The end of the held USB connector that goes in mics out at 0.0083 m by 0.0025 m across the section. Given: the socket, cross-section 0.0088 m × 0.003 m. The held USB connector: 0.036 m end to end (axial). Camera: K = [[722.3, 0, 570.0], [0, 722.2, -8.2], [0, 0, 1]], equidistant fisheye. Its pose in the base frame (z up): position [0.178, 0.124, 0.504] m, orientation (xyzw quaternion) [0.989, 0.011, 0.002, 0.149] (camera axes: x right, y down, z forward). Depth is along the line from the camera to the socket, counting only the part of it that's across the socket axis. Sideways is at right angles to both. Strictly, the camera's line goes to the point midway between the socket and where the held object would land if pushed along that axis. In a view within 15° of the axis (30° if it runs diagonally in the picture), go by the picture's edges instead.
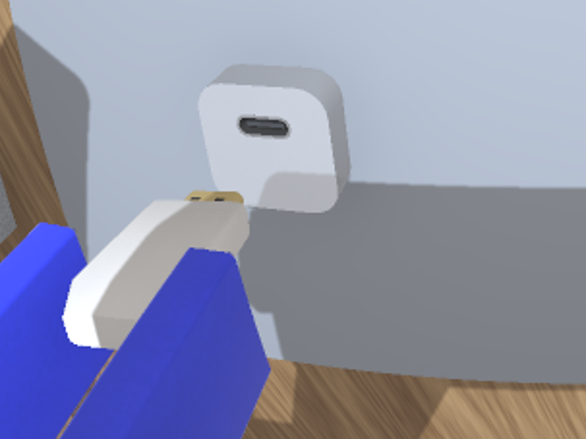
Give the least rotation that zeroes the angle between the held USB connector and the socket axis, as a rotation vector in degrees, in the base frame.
[12, -9, 0]
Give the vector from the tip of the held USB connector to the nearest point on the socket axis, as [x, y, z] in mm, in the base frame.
[-0.5, 1.0, 0.0]
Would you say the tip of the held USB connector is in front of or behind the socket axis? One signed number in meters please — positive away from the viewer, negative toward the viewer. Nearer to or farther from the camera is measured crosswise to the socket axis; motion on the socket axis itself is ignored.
0.0004
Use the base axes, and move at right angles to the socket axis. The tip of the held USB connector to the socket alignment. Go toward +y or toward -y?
+y
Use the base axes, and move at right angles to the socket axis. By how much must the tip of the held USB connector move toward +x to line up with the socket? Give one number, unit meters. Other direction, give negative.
-0.0005
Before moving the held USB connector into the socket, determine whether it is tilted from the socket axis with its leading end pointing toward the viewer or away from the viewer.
away
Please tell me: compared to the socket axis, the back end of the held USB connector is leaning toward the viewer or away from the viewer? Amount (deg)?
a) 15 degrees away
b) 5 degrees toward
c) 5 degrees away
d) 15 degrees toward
d
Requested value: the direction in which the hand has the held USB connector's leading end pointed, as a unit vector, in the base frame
[-0.15, -0.21, -0.97]
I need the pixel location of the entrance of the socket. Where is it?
(263, 127)
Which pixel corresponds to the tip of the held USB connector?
(216, 198)
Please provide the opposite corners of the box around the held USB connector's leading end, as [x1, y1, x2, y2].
[189, 190, 244, 207]
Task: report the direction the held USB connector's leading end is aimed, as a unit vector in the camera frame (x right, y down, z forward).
[-0.15, -0.09, 0.98]
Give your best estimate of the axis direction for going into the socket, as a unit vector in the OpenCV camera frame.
[0.00, -0.30, 0.96]
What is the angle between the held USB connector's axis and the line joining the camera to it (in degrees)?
29
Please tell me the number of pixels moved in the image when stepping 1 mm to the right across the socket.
6.2
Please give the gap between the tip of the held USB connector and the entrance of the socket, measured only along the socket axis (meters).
0.0199
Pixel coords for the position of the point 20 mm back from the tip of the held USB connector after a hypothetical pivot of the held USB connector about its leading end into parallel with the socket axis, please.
(151, 288)
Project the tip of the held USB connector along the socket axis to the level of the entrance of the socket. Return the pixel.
(267, 132)
